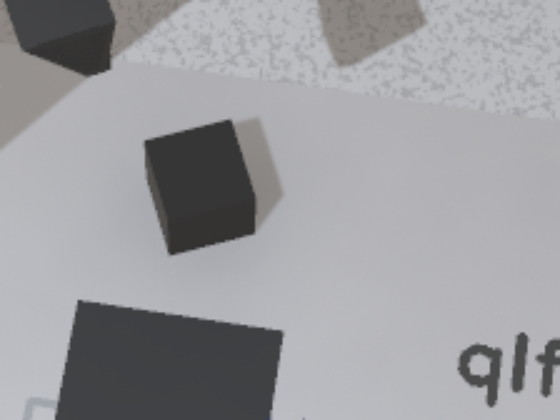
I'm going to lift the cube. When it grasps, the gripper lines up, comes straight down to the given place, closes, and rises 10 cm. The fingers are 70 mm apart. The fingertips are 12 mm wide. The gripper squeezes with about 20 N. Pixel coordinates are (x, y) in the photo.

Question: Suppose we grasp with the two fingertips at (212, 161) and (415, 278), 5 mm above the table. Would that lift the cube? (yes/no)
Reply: no
